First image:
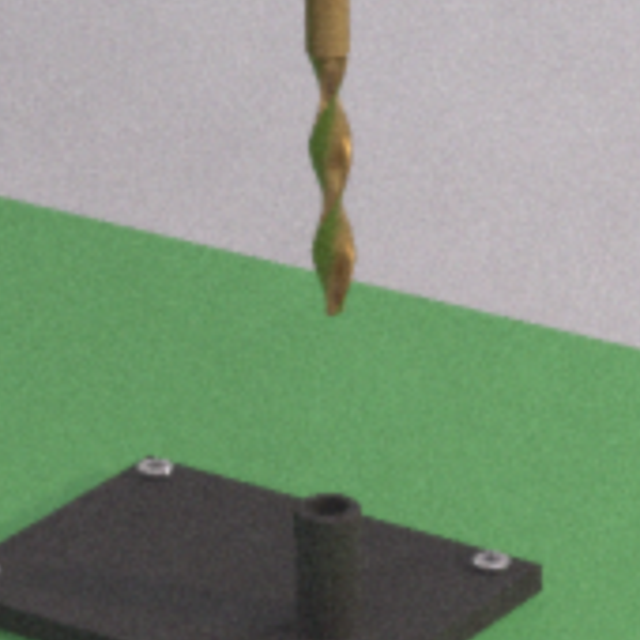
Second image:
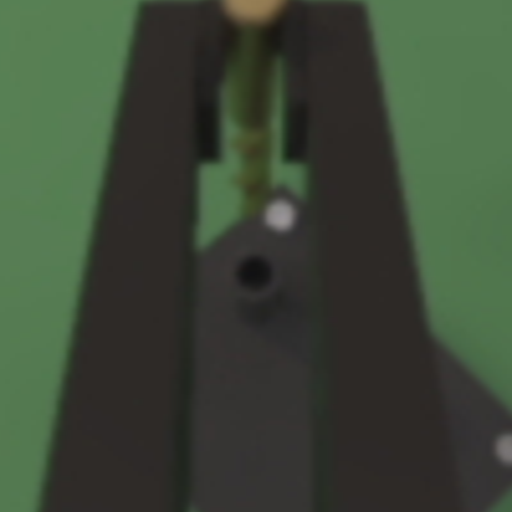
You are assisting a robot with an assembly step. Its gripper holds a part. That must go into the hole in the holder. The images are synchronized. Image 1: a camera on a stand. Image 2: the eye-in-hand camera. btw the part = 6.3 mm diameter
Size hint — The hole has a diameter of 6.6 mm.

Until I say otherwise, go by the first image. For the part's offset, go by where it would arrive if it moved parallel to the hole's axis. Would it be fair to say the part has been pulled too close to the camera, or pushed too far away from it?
pulled
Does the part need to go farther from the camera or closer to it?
Farther from the camera, by 2.4 mm.
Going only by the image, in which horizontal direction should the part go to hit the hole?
Leftward
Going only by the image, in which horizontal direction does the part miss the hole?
Rightward
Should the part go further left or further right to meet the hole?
left
